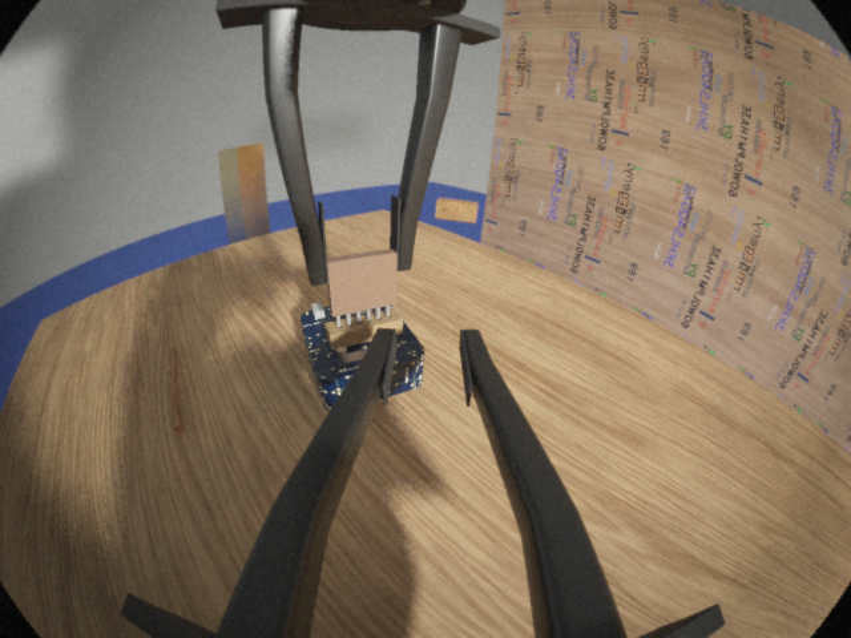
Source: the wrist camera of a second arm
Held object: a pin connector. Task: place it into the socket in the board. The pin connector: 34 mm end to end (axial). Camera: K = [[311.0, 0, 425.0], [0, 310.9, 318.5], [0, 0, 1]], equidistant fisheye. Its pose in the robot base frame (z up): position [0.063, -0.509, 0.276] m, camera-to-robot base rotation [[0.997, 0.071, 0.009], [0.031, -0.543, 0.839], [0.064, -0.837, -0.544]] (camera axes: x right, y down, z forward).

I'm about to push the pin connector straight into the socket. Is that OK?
Yes. It's lined up and straight, so push it straight in.

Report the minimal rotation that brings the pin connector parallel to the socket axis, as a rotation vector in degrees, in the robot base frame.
[0, 0, 0]

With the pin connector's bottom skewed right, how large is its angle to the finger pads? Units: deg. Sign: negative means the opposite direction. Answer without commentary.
0
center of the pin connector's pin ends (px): (363, 320)
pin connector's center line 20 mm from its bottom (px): (362, 284)
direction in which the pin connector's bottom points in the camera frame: [-0.07, 0.84, 0.54]

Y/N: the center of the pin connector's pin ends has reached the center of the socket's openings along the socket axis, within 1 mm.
yes
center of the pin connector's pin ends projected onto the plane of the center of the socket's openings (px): (363, 321)
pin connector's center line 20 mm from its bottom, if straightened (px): (362, 284)
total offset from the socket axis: 0.2 mm
